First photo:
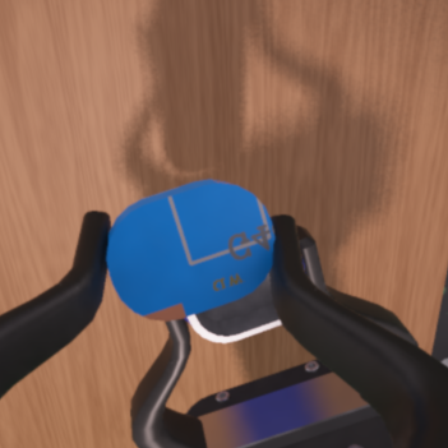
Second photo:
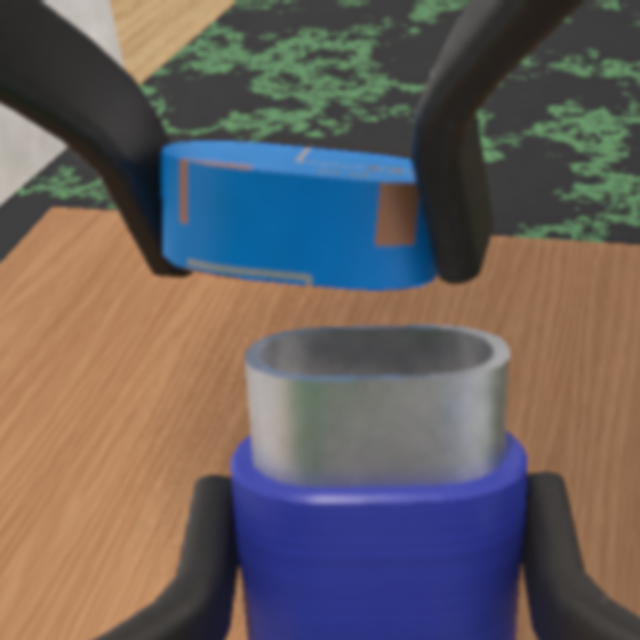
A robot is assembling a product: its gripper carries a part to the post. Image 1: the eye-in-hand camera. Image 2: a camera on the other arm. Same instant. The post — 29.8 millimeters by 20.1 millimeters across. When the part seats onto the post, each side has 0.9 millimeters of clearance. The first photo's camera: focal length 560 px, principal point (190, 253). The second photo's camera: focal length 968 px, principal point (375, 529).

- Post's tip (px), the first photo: (245, 295)
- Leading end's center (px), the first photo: (185, 243)
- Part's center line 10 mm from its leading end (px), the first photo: (191, 251)
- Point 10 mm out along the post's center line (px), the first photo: (252, 308)
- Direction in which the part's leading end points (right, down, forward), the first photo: [-0.14, -0.19, 0.97]
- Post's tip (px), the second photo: (377, 350)
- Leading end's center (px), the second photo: (302, 262)
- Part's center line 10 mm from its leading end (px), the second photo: (306, 179)
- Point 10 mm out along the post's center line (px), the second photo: (375, 260)
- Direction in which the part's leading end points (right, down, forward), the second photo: [-0.09, 0.88, 0.46]
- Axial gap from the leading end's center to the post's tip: 6.0 mm
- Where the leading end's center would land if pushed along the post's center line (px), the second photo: (304, 309)
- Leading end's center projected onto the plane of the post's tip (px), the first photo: (184, 237)
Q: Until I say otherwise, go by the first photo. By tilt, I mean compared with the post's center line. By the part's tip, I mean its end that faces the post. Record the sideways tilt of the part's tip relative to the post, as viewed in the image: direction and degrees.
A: Left, 6°
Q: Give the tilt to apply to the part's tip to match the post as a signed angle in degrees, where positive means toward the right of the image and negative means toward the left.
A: +6°
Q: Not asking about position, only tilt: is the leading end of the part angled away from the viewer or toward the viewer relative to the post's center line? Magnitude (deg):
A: 0°
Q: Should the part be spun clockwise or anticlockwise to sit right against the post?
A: anticlockwise
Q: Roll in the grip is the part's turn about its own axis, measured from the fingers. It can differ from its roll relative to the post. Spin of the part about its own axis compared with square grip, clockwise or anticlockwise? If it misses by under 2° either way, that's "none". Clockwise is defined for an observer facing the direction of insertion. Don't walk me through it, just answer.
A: Anticlockwise
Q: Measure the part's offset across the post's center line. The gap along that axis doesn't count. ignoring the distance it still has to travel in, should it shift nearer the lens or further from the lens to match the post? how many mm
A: further from the lens, 18.3 mm
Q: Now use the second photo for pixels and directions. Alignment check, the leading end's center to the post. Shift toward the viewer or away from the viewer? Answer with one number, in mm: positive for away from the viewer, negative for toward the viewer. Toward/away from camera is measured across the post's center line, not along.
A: -18.6
